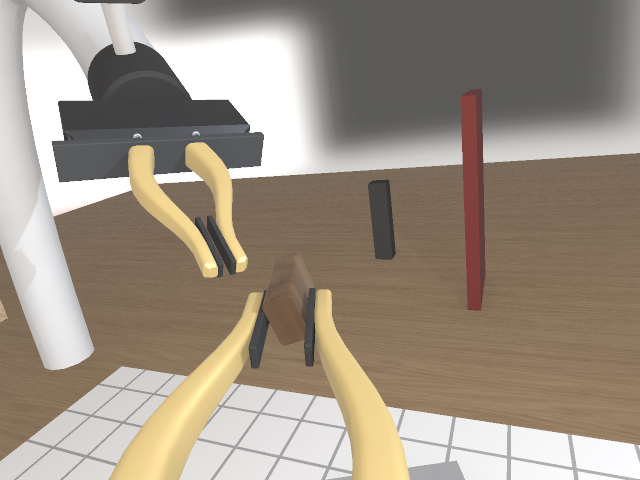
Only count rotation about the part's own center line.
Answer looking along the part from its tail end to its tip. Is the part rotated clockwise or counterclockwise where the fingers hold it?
counterclockwise
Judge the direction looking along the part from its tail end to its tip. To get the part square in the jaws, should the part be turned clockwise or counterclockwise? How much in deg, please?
19° clockwise
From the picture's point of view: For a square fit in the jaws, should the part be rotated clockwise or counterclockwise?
clockwise
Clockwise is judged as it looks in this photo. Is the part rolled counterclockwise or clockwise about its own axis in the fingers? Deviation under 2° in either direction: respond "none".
counterclockwise
